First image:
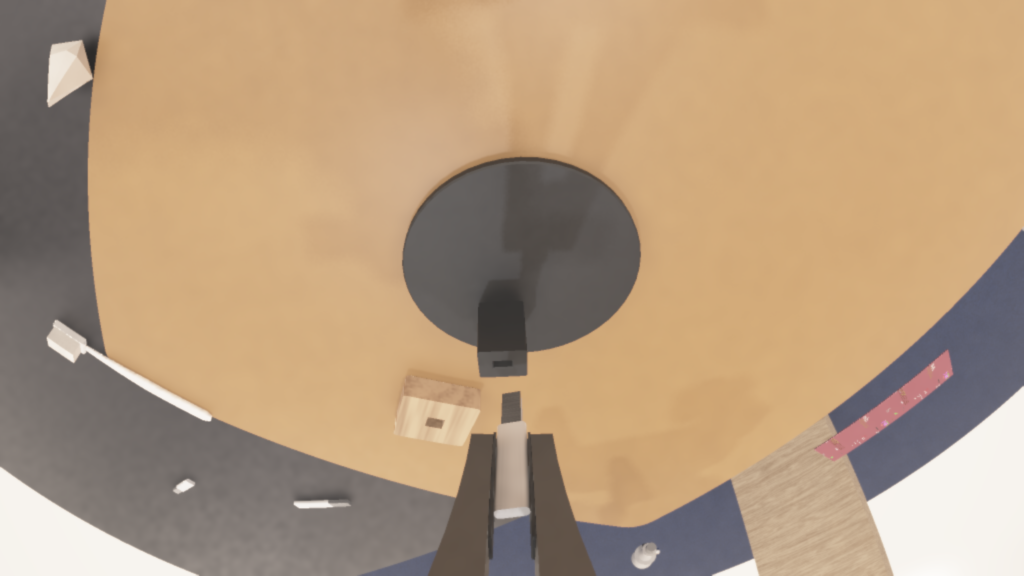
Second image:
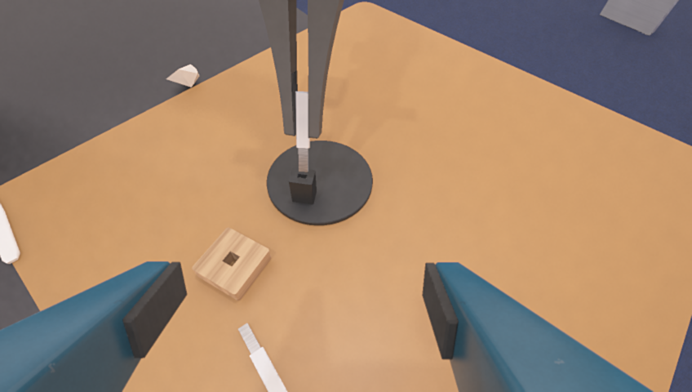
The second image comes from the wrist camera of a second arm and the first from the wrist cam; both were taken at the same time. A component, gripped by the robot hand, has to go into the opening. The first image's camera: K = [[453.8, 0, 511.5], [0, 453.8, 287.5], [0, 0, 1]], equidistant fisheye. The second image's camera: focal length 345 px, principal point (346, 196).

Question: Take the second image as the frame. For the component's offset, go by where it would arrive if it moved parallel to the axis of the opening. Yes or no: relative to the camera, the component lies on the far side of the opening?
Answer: No
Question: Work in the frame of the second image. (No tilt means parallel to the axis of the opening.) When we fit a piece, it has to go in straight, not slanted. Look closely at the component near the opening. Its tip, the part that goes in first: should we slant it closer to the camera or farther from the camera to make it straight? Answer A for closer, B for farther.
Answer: B
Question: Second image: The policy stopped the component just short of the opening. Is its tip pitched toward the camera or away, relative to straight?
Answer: Its tip is pitched toward the camera.
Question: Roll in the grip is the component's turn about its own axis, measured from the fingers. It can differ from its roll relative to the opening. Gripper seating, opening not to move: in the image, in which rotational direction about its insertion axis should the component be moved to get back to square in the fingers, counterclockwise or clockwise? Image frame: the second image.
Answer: Clockwise
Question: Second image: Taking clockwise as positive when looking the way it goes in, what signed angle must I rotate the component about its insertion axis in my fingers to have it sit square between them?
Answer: 11°
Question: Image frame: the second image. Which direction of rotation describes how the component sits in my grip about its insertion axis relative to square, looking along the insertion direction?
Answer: Counterclockwise
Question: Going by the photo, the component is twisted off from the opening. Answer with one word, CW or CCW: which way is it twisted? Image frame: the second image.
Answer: CCW
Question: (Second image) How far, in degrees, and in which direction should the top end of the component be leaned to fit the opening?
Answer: 5° to the left
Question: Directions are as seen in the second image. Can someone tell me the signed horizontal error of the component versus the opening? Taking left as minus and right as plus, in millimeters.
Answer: +1.3 mm
